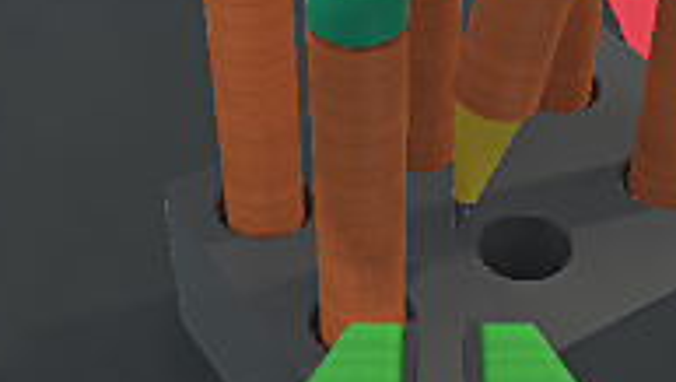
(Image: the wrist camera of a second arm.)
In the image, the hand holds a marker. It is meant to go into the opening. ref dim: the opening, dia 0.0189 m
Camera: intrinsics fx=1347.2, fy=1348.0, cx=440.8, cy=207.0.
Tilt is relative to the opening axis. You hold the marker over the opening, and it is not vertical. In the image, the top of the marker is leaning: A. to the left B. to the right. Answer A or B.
B
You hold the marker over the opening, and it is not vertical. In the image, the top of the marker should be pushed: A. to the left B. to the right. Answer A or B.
A
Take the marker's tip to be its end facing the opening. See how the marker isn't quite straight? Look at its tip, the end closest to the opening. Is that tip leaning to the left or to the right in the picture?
Left
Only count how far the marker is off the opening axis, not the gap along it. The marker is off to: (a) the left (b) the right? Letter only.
a
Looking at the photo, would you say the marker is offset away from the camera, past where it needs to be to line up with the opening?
No
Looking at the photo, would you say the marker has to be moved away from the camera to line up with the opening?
Yes
